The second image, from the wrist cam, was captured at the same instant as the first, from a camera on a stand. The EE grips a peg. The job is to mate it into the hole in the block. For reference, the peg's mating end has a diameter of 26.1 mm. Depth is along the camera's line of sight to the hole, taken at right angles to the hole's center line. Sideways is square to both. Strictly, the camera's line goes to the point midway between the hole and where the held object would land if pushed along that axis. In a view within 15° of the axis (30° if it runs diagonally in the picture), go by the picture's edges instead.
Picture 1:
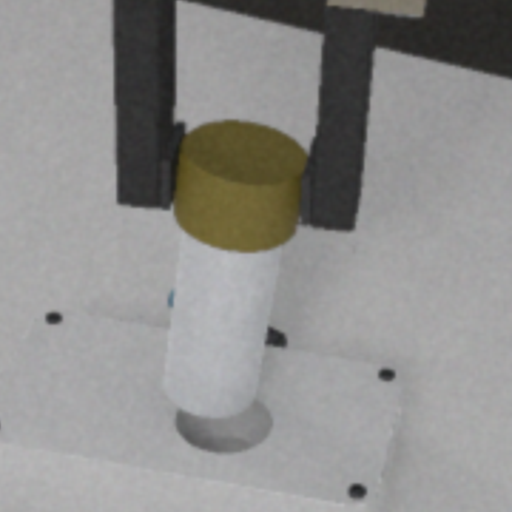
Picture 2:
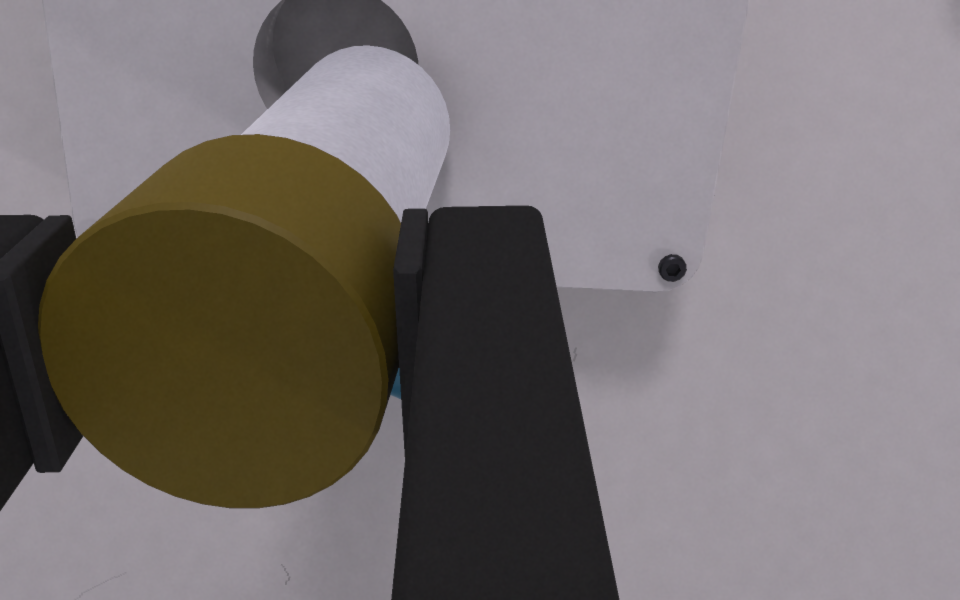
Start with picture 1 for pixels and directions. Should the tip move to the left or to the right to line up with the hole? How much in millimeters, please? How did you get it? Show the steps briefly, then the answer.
Tip at (209, 387), hole at (224, 421)
Gap along the axis ≈ 4.8 mm
Pushed straight in, it lands at (209, 400)
Its miss has a component of 15.1 px to the left
Scale that way ≈ 3.57 px/mm
Offset = 15.1 / 3.57 = 4.2 mm
Final answer: right, 4.2 mm

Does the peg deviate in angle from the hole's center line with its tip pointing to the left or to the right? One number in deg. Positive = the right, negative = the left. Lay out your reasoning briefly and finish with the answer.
Tip at (209, 387)
50 mm back along its center line: (232, 240)
If it were straight, that would be at (213, 238)
The difference has a component of 19.0 px to the right
At about 3.85 px/mm, that's 19.0 / 3.85 = 4.9 mm
Its tail end leans asin(4.9 / 50) = 6° that way, so its tip points to the left
Final answer: -6

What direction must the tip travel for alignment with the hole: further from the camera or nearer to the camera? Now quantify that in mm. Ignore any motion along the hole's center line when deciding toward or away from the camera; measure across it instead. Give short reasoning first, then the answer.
Picture 1: tip at (209, 387), hole at (224, 421)
Picture 2: tip at (370, 126), hole at (336, 70)
Let g be the gap along the axis, d the offset away from picture 1's camera, and s the offset to the right in picture 1
s ≈ -4.2 mm
In picture 1 it looks 9.4 mm out along the axis: 0.76 g + 0.65 d = 9.4
In picture 2 it looks 9.2 mm across the axis (right is positive): 0.67 d - 0.74 s = 9.2
Solving: g = 4.6 mm, d = 9.1 mm
Final answer: nearer, 9.1 mm
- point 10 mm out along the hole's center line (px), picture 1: (224, 393)
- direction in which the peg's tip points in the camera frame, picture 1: [-0.17, 0.79, 0.59]
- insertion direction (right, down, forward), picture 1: [-0.07, 0.80, 0.60]
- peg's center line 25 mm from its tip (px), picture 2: (337, 178)
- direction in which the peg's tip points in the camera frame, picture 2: [0.09, -0.45, 0.89]
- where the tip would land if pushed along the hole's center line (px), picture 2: (373, 118)

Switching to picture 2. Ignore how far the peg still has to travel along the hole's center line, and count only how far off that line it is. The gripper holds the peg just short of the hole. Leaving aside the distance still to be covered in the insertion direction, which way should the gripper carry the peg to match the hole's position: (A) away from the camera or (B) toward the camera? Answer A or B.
B

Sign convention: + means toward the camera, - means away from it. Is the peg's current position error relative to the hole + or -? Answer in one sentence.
The error is -.

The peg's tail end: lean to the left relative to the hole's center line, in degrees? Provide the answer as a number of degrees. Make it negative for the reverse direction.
5
